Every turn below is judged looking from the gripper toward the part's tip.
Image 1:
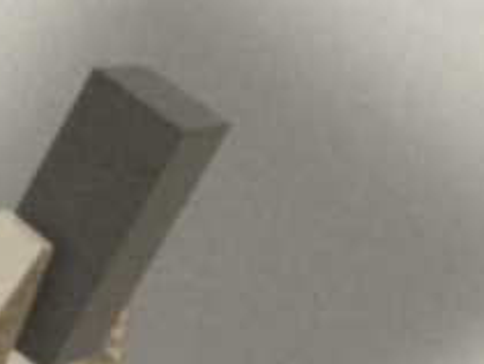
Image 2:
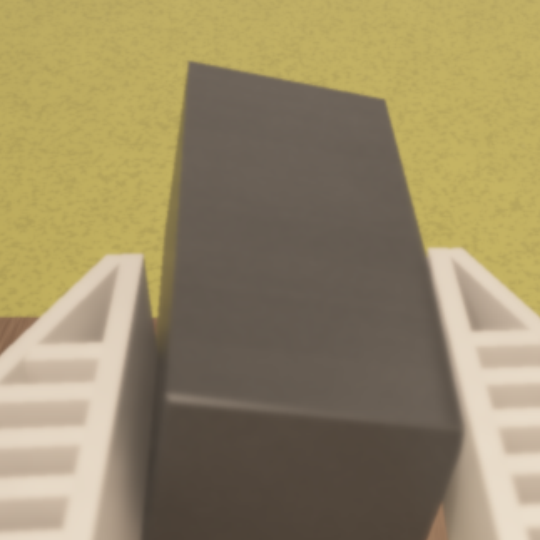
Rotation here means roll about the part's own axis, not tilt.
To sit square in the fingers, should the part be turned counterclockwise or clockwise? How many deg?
counterclockwise, 12°
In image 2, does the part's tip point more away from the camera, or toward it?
away
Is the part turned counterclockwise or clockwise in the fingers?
clockwise
